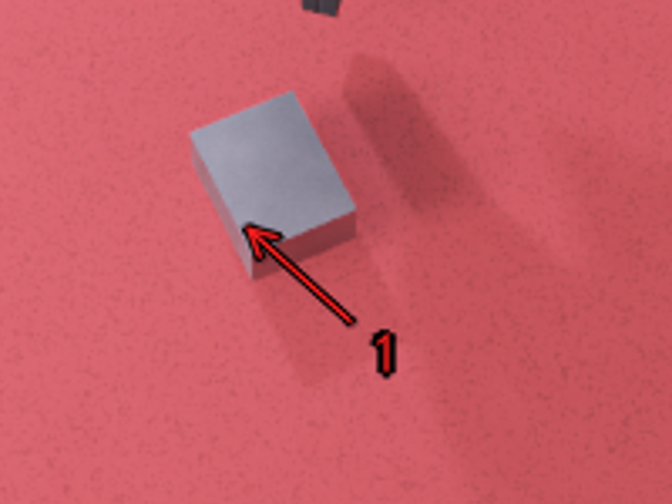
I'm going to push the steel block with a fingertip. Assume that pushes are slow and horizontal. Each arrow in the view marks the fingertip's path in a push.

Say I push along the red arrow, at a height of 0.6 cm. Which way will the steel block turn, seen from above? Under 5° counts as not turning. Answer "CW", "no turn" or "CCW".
CW
